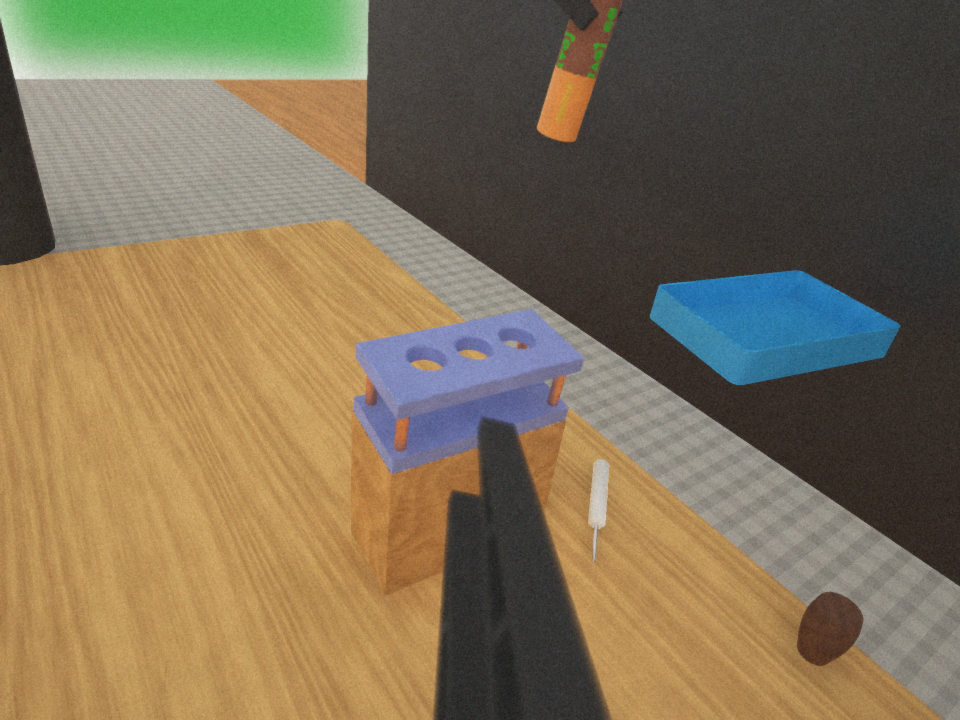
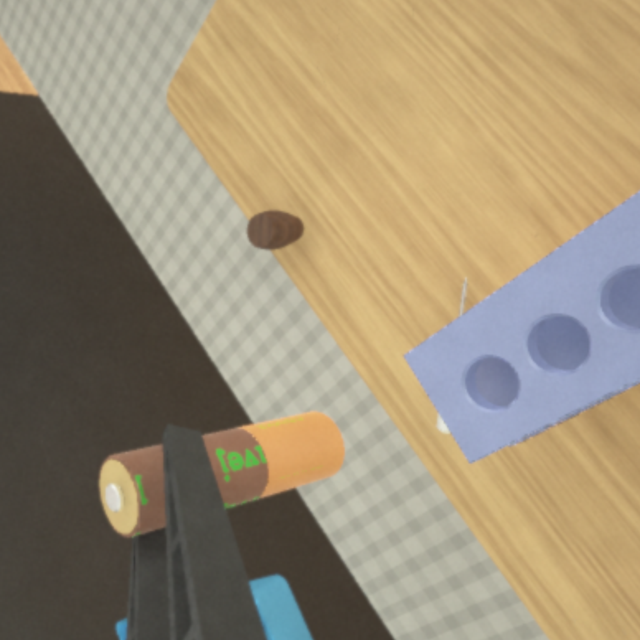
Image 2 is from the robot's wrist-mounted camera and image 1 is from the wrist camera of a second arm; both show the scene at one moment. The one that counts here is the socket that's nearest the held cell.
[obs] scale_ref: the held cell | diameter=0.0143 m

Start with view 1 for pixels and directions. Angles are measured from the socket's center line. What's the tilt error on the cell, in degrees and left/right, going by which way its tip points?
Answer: 5° left
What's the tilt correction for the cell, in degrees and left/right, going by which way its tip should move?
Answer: 5° right
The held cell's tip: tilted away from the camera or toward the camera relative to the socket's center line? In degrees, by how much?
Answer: toward, 1°
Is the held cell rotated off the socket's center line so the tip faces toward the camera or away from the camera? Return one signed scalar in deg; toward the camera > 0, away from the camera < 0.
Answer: 1
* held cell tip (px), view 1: (556, 134)
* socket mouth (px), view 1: (518, 337)
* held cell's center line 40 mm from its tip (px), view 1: (595, 9)
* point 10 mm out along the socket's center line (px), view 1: (522, 317)
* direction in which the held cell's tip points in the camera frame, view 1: [-0.25, 0.78, 0.57]
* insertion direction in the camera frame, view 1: [-0.15, 0.80, 0.59]
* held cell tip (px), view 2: (319, 444)
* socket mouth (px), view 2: (489, 383)
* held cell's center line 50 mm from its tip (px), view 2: (118, 496)
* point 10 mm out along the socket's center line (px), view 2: (474, 388)
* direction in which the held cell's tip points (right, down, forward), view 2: [0.83, -0.11, 0.55]
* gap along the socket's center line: 85 mm
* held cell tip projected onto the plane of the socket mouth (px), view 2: (499, 390)
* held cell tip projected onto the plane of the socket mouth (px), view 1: (512, 333)
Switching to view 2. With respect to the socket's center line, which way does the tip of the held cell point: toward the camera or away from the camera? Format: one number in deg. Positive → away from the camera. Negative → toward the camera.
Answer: -5
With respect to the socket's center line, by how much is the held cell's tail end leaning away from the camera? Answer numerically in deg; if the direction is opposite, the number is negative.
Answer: 5
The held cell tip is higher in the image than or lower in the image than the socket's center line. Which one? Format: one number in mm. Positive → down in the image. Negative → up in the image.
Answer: 3
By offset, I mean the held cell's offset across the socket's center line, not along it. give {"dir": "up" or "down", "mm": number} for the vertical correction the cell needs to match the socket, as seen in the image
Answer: {"dir": "up", "mm": 3}
